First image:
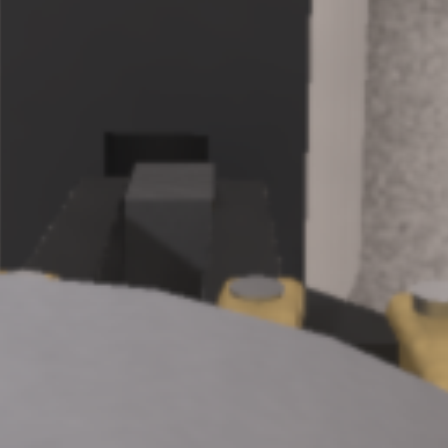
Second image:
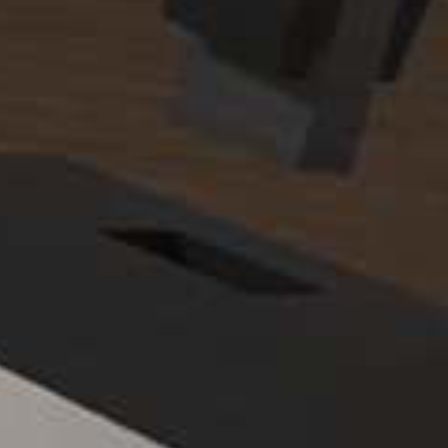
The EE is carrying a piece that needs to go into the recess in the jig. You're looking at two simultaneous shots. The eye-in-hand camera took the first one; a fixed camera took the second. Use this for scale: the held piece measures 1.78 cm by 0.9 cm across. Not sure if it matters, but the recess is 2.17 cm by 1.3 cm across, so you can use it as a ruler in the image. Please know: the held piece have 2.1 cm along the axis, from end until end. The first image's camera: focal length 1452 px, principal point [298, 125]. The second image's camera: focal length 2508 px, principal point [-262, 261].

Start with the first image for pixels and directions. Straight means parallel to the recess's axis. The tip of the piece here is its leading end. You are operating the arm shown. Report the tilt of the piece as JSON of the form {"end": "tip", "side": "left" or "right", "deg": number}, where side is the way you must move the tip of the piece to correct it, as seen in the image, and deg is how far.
{"end": "tip", "side": "right", "deg": 2}
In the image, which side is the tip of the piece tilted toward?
Left
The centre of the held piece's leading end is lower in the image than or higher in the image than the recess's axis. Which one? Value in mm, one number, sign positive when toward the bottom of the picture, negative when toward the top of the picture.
0
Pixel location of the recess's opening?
[155, 219]
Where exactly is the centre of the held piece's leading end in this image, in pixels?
[174, 237]
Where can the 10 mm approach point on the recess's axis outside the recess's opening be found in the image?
[148, 236]
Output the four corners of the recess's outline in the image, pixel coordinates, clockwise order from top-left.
[104, 132], [208, 134], [205, 304], [103, 302]
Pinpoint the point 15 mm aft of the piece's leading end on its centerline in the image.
[169, 268]
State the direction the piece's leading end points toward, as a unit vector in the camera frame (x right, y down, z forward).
[-0.05, -0.14, 0.99]
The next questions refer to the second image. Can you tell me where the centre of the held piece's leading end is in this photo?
[256, 147]
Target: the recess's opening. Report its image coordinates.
[212, 261]
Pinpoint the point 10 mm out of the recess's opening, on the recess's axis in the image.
[235, 169]
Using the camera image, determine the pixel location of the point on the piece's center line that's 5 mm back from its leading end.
[269, 101]
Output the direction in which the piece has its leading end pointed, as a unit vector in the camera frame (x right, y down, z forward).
[-0.22, 0.95, 0.22]
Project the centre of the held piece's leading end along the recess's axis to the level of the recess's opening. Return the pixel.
[228, 259]
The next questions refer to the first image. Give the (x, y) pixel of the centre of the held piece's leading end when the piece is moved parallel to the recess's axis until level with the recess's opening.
[181, 216]
